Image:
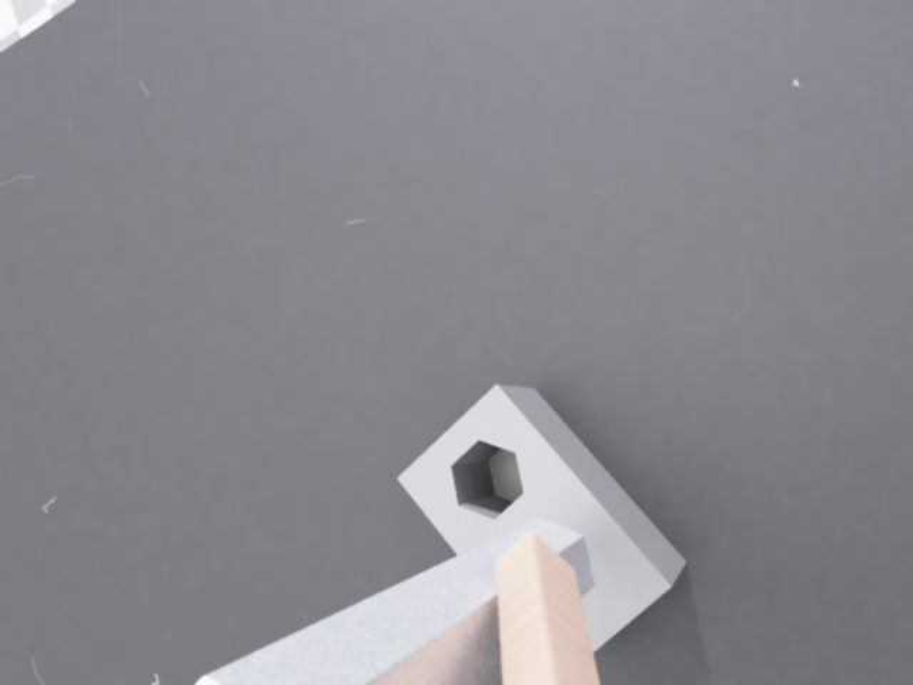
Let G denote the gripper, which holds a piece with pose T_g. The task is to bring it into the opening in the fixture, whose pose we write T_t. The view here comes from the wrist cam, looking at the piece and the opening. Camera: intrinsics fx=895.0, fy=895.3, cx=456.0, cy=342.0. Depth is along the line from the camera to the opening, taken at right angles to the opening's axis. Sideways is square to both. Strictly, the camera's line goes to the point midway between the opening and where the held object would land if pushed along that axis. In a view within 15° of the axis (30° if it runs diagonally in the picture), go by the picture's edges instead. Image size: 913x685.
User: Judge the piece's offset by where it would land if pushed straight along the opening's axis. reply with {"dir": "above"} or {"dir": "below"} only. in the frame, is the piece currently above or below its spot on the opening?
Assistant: {"dir": "below"}

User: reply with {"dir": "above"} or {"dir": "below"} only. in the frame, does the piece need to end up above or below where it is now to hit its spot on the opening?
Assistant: {"dir": "above"}

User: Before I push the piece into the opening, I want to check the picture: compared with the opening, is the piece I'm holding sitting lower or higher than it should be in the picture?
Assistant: lower

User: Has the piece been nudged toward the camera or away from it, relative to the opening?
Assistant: Toward it

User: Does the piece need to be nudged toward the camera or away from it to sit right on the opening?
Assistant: Away from it

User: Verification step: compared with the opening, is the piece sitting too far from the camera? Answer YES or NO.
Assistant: NO
